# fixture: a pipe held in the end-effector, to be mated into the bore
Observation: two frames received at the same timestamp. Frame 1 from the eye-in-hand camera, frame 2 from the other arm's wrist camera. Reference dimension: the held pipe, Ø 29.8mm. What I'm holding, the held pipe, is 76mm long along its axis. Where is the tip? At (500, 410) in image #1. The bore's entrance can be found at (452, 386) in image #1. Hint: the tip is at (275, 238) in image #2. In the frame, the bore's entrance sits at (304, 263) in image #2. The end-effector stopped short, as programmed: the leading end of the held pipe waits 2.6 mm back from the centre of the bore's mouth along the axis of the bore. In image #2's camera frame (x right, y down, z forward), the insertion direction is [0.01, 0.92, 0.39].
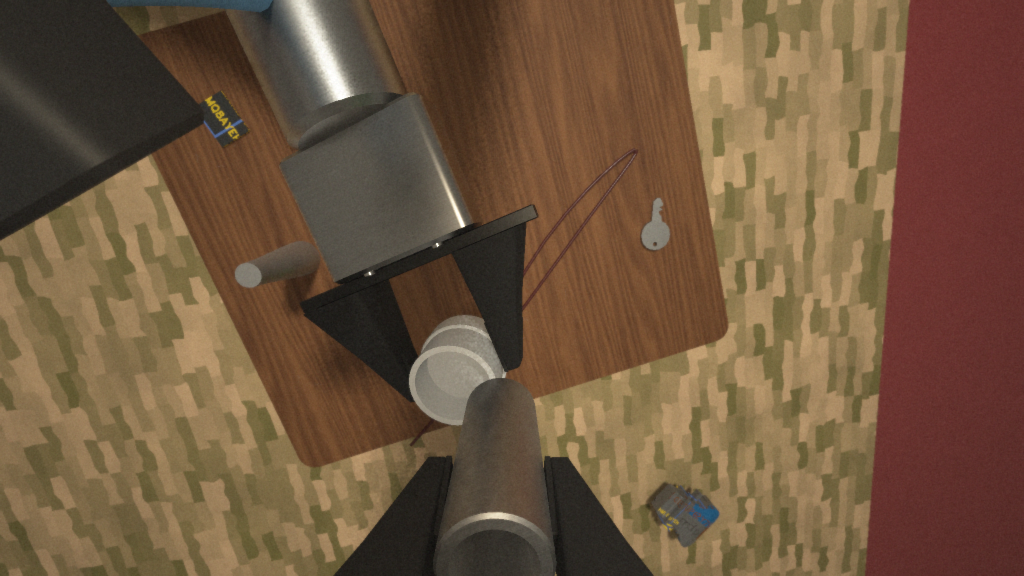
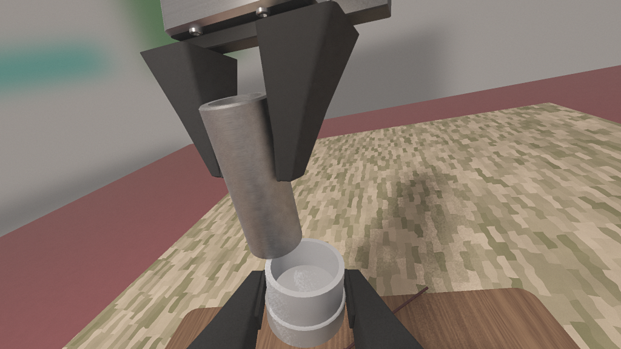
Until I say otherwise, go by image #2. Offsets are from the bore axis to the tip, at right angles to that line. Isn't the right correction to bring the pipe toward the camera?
Yes
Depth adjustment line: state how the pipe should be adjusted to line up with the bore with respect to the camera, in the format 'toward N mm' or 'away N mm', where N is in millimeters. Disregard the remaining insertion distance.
toward 18 mm
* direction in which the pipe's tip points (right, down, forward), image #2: [0.16, 0.88, 0.44]
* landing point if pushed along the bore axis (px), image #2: (276, 242)
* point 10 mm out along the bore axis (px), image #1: (446, 400)
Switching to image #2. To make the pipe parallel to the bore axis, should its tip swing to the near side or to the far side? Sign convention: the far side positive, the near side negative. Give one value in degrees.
-2
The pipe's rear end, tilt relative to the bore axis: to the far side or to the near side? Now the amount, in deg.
2 degrees to the near side
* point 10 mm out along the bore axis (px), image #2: (304, 247)
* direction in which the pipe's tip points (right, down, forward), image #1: [-0.01, -0.20, 0.98]
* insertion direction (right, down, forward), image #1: [0.11, -0.30, 0.95]
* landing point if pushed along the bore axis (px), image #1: (501, 406)
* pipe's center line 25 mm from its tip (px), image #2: (264, 201)
